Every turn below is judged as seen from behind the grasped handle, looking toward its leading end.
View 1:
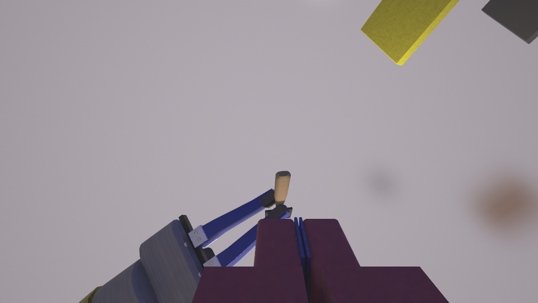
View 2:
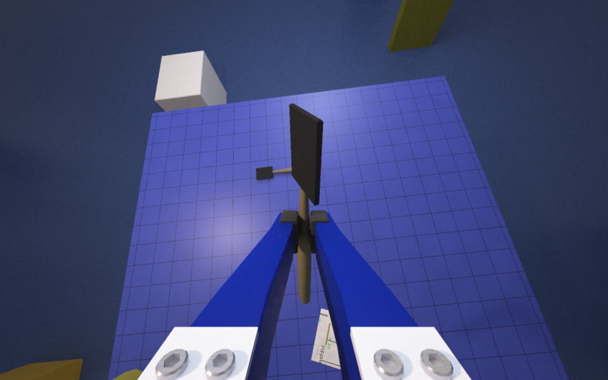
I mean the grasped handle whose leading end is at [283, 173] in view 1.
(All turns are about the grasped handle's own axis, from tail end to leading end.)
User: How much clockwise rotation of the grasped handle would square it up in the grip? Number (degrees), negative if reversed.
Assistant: 23
